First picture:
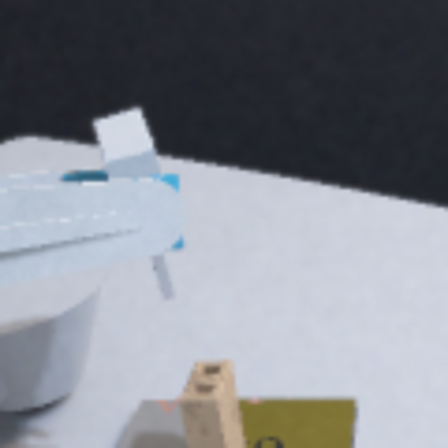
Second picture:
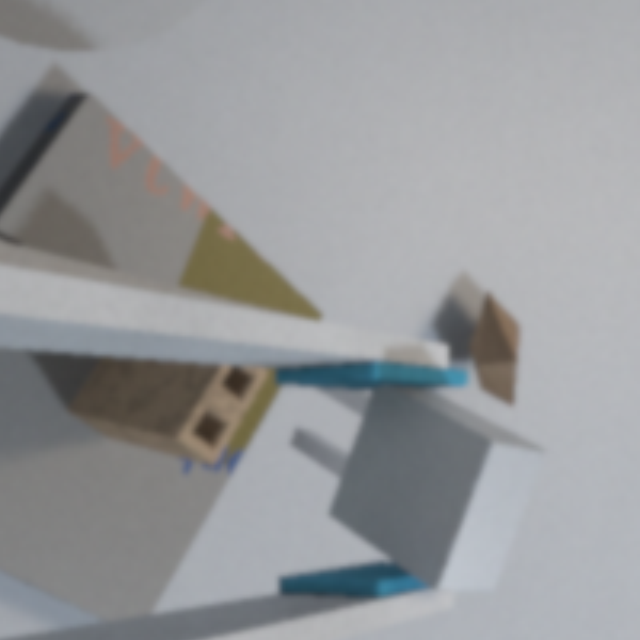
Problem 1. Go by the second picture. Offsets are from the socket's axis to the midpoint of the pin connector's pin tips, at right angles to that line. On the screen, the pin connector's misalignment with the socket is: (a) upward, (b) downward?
(a) upward
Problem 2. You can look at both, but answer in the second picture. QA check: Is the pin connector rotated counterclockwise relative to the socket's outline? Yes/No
Yes
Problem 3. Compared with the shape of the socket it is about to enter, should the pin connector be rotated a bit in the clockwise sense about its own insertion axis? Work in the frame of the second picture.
Yes
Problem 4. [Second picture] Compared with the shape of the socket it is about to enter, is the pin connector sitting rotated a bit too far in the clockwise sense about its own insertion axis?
No
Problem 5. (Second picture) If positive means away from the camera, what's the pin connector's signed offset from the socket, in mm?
-5.0 mm
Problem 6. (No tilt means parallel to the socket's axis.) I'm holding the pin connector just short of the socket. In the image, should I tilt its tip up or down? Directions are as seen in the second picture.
Down
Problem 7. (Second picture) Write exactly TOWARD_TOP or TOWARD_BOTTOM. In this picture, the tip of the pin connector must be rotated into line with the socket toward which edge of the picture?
TOWARD_BOTTOM
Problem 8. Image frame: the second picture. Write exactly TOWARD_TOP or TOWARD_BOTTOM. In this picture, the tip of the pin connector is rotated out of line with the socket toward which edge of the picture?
TOWARD_TOP
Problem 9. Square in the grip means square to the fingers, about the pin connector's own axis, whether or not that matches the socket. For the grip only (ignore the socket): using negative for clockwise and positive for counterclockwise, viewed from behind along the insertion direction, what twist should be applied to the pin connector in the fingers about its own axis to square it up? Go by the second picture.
8.6°
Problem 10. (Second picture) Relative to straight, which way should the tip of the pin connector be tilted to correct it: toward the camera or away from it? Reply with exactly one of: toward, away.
toward
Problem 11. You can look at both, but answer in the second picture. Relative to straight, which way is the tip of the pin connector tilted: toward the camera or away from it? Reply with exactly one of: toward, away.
away
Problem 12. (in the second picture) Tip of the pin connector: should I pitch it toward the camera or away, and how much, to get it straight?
Toward, 5.7°
